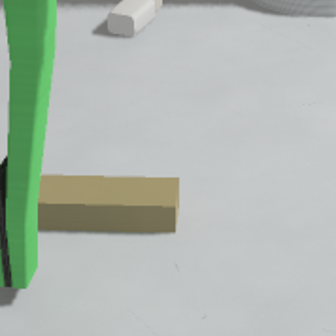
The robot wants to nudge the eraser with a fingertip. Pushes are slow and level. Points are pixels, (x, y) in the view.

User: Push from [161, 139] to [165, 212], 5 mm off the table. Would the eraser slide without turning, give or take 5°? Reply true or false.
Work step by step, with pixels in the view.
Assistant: In the view, it goes mostly down.
The center of mass is at [107, 203].
The push's line passes right of the center of mass.
Pushing down, right of the center of mass, turns it clockwise.
Answer: false
